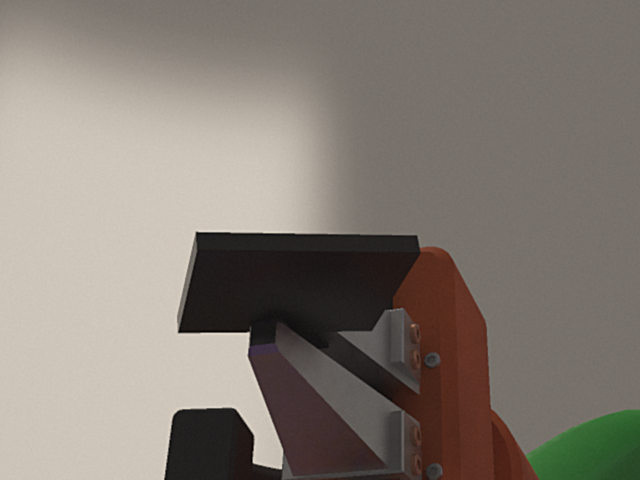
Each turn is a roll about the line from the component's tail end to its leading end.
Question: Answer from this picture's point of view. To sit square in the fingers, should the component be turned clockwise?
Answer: Yes
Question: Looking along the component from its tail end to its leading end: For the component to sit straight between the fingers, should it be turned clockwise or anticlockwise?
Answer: Anticlockwise
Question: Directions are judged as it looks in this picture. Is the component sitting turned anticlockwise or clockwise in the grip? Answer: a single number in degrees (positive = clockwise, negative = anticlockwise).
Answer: -9.3
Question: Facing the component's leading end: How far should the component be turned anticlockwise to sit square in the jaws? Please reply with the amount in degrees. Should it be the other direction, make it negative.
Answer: -9.3
